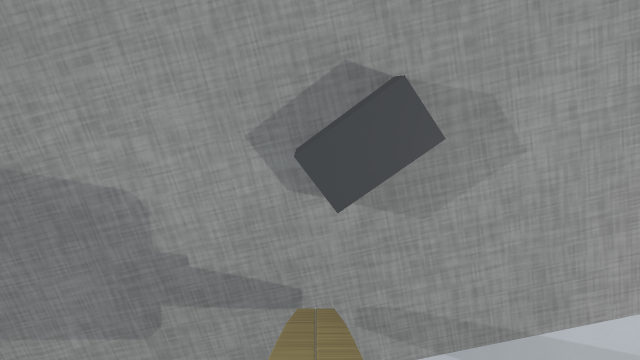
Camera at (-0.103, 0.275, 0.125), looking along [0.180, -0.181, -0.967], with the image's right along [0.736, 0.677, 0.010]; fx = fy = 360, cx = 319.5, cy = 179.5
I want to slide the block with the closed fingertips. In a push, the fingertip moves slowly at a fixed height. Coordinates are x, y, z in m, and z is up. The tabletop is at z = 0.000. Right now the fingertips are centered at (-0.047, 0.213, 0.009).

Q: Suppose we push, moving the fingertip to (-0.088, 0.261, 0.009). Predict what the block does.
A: It slides, and turns clockwise by about 30° (seen from above).
